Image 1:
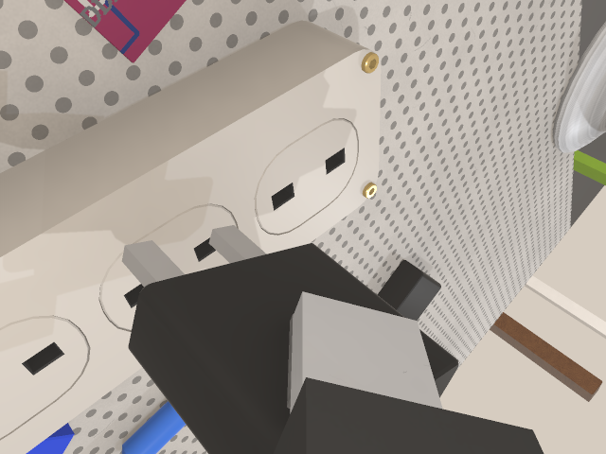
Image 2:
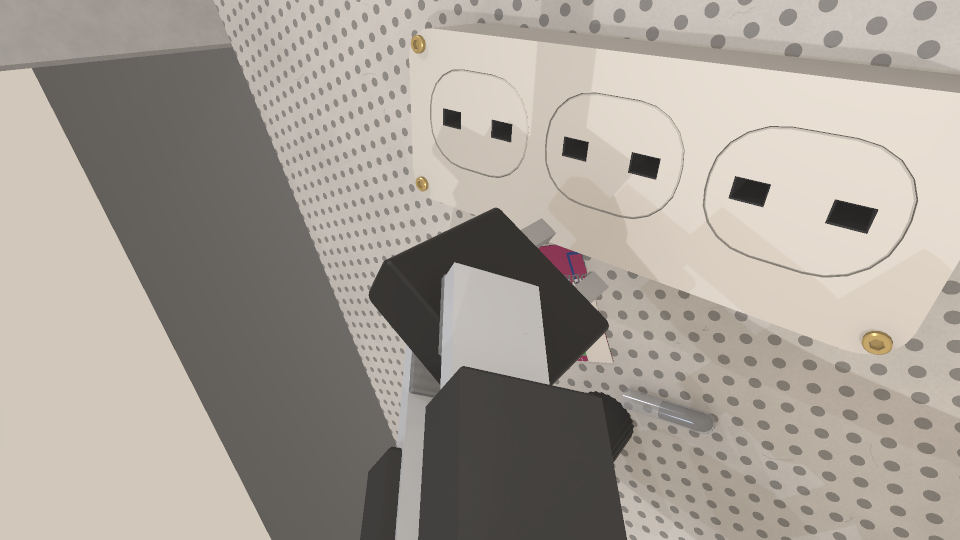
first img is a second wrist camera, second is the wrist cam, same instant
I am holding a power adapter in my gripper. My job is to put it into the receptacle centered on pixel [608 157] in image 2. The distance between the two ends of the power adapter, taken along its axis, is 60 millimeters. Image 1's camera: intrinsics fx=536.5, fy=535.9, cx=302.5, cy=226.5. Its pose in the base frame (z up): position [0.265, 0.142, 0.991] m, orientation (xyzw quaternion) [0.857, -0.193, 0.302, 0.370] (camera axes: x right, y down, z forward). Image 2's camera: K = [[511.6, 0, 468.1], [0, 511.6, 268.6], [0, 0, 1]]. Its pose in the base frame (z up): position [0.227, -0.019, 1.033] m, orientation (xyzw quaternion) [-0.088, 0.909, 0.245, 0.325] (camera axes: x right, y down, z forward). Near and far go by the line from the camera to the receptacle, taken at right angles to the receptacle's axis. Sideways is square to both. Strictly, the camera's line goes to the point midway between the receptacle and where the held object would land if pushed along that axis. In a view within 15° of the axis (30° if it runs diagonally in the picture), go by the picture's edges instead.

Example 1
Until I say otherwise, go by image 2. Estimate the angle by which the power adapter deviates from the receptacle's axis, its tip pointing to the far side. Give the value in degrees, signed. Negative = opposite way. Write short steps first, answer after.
If it were straight, the power adapter would be seen about 38° from end-on
It's seen about 37° from end-on
Its back end leans 38 - 37 = 1° to the near side, so its tip points to the far side
So: +1
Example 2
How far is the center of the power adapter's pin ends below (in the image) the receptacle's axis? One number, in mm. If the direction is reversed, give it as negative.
+18.6
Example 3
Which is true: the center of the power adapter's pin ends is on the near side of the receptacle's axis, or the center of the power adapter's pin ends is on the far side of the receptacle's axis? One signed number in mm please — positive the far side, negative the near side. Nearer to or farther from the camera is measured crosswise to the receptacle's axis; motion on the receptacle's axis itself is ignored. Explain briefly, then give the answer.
Image 2: tip at (571, 255), receptacle at (608, 157)
Image 1: tip at (180, 240), receptacle at (175, 269)
Let g be the gap along the axis, d the offset away from image 2's camera, and s the offset downward in image 2
s ≈ 18.6 mm
In image 2 it looks 21.7 mm out along the axis: 0.48 g + 0.87 d - 0.11 s = 21.7
In image 1 it looks -4.0 mm out along the axis: 0.77 g - 0.35 d - 0.54 s = -4.0
Solving: g = 16.2 mm, d = 18.4 mm
So: +18.4
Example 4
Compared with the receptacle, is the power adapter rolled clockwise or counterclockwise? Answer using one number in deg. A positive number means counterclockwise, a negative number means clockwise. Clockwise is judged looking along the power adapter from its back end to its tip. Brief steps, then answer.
Across its tip, its midline runs from (539, 221) to (605, 289)
Matched to the receptacle, that would run from (532, 240) to (615, 271)
So it's rolled about 29° clockwise
So: -29
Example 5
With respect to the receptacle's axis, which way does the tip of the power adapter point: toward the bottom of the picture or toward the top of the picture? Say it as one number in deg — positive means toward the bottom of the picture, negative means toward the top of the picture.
+1
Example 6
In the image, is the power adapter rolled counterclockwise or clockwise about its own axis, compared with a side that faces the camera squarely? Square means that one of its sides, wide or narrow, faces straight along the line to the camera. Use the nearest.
Counterclockwise
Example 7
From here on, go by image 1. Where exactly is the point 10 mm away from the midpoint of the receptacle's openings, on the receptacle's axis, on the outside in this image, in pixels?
(196, 290)
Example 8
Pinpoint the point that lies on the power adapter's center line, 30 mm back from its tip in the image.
(265, 324)
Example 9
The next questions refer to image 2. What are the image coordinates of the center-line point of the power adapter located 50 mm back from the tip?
(464, 331)
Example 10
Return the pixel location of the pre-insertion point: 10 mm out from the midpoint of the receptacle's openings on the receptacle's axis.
(592, 165)
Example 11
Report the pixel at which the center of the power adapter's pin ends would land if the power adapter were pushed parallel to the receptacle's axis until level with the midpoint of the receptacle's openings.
(597, 236)
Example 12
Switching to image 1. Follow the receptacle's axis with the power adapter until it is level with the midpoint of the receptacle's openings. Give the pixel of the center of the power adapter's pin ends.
(144, 204)
